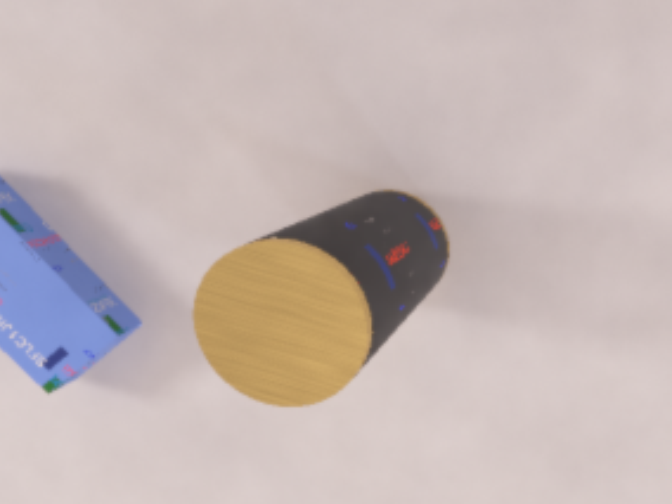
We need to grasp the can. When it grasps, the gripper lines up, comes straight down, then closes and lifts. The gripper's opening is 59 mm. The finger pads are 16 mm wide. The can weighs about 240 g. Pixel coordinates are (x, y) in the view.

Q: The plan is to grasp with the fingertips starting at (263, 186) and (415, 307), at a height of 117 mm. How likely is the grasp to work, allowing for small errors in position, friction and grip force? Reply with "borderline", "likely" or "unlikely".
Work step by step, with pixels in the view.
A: Way in: clear.
The fingers overlap it by 17 mm from their tips.
They meet a corner or a slope.
That's too steep for friction to hold.
Answer: unlikely
